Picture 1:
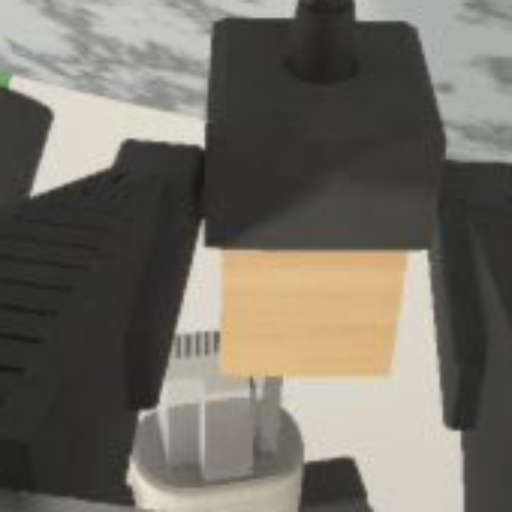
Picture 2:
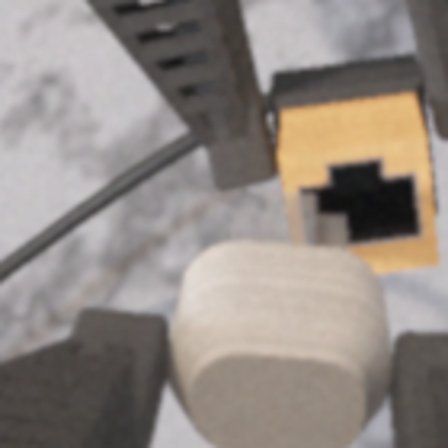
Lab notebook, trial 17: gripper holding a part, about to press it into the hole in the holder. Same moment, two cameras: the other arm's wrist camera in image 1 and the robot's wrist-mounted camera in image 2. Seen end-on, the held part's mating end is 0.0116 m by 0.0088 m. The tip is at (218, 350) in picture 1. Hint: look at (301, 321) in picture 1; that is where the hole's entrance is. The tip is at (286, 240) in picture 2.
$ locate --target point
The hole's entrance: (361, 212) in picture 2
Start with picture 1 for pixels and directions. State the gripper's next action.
Turn the part 13° anticlockwise, as seen from its back end. Move the part 8.0 mm to the right. Then guide it straight in.
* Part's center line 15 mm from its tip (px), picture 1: (217, 441)
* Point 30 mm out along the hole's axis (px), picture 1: (287, 497)
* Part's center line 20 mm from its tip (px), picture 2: (281, 331)
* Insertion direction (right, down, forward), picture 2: [0.04, -0.18, 0.98]
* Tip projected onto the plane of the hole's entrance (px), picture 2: (287, 222)
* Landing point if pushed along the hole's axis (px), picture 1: (219, 318)
